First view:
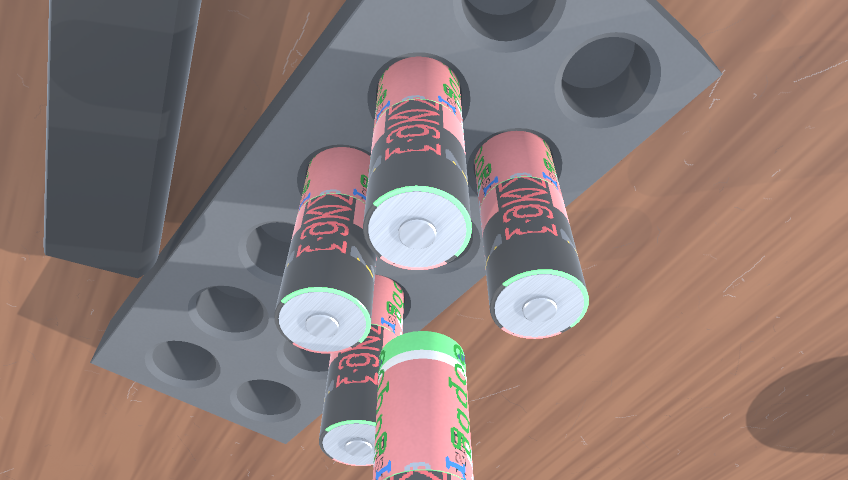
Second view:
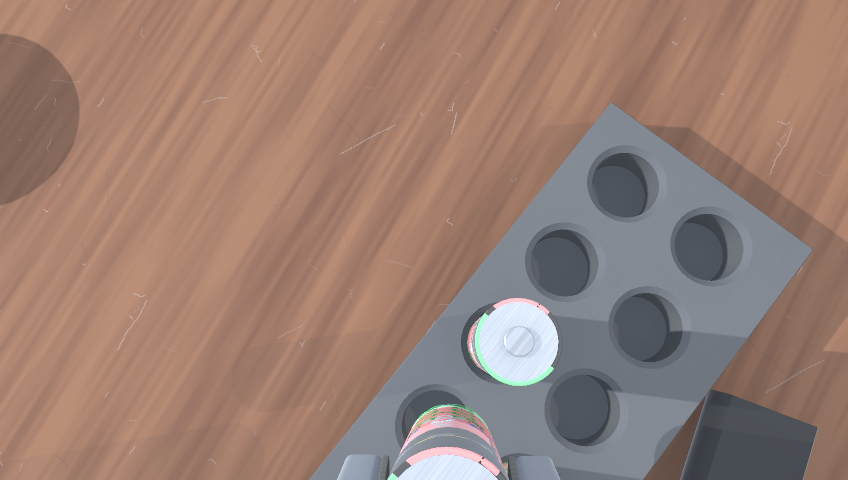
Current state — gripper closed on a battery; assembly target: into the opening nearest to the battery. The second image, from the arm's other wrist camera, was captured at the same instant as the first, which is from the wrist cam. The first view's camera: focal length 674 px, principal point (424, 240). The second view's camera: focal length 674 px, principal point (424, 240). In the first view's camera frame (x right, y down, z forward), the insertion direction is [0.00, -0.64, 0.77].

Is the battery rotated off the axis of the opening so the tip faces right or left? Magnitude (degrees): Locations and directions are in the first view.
0°
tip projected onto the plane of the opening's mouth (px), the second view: (449, 426)
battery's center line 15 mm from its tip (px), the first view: (422, 409)
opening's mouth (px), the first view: (436, 242)
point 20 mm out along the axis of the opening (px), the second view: (435, 434)
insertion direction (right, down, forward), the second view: [0.04, 0.16, 0.99]
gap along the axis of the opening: 44 mm
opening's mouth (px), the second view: (436, 426)
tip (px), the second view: (450, 447)
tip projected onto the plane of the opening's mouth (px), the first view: (422, 242)
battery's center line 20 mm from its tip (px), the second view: (449, 461)
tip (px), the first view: (422, 359)
